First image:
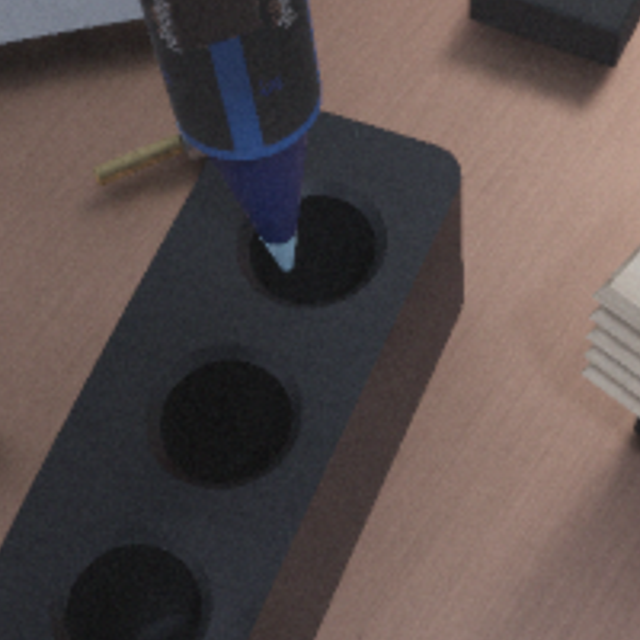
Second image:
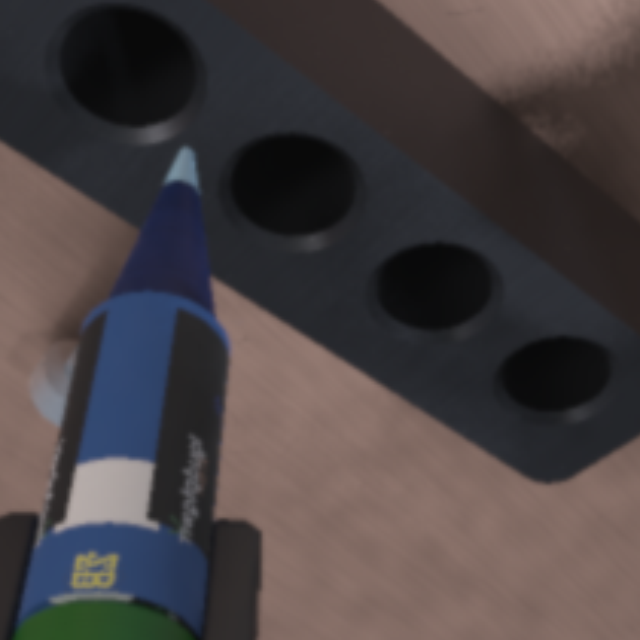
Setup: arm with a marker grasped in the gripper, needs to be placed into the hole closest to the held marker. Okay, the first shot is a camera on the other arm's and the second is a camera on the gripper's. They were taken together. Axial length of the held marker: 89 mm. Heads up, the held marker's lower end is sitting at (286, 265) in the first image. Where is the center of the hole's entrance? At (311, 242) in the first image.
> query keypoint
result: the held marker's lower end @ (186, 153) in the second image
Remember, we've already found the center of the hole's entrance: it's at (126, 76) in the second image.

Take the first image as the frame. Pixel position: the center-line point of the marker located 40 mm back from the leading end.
(246, 93)

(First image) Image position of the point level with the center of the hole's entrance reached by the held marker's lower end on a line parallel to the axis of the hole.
(294, 302)

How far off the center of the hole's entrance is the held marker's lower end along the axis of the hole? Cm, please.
1.07 cm

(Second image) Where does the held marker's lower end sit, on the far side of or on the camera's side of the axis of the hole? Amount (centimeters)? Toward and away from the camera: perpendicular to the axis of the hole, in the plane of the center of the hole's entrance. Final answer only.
Far side, 0.28 cm

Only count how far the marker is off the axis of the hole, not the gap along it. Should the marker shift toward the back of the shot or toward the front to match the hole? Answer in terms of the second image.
Toward the front

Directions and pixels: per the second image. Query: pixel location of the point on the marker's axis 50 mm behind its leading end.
(145, 417)

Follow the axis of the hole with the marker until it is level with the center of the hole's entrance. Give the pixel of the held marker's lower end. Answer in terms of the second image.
(193, 109)
